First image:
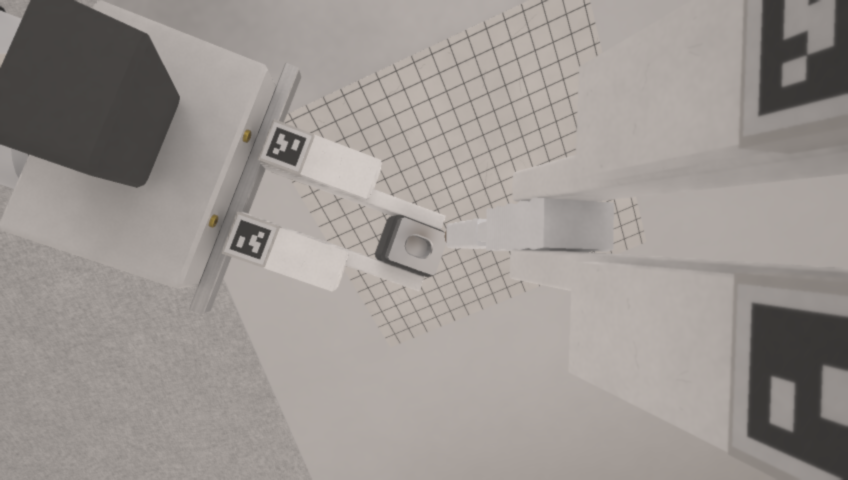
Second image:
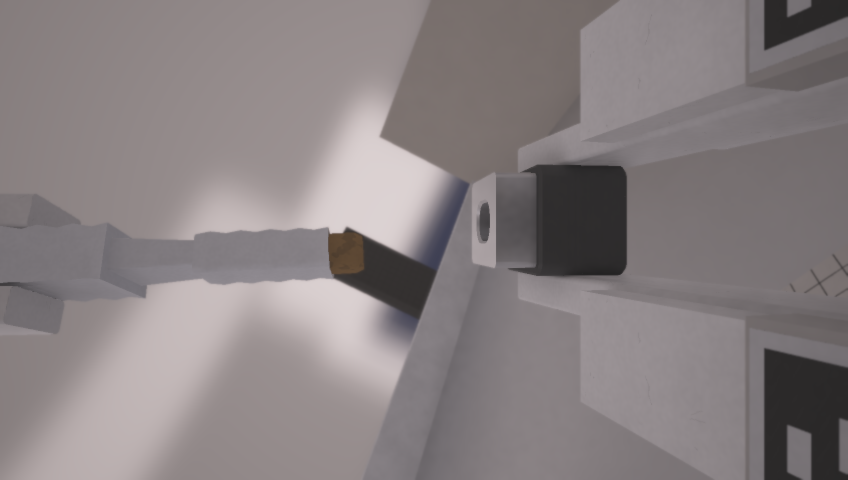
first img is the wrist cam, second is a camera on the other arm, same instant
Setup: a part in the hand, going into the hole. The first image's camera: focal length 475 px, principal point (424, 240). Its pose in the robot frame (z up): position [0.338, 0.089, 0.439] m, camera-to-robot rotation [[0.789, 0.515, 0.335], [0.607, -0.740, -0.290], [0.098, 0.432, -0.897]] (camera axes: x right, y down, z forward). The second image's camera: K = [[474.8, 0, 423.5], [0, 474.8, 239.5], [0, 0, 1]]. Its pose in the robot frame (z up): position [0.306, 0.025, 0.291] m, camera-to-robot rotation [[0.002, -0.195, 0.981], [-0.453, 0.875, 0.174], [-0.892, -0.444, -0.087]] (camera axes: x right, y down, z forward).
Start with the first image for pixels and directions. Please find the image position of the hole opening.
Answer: (419, 246)
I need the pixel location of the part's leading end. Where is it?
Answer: (457, 236)
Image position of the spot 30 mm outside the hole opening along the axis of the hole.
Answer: (442, 248)
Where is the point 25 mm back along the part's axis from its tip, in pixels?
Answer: (486, 233)
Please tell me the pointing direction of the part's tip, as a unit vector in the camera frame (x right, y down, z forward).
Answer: [-0.27, 0.03, 0.96]
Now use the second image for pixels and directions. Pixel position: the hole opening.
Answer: (482, 221)
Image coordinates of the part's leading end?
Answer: (363, 252)
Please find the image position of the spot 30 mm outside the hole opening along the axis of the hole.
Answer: (328, 221)
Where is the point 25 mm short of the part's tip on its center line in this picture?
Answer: (236, 258)
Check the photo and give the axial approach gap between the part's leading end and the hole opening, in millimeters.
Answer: 23.6
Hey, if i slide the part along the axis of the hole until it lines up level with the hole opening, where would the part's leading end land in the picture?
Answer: (476, 252)
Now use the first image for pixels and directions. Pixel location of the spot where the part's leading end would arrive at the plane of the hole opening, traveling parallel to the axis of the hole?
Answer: (437, 236)
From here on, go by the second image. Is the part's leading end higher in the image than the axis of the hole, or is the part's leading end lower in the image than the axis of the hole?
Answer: Lower
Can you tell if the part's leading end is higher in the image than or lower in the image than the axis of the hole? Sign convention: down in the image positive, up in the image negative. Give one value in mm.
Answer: 6.2
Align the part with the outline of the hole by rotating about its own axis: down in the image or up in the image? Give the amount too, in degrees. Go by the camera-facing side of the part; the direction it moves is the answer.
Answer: 18 deg down
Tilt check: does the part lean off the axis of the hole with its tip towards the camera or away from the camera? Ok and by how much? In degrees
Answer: 0 deg
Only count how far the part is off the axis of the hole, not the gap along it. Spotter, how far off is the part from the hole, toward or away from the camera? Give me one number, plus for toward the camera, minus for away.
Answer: -5.5 mm
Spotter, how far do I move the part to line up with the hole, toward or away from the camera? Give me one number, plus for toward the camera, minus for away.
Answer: +5.5 mm
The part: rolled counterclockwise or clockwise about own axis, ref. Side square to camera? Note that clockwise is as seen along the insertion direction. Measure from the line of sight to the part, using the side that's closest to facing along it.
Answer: Counterclockwise
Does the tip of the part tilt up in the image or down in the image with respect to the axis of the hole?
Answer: Up
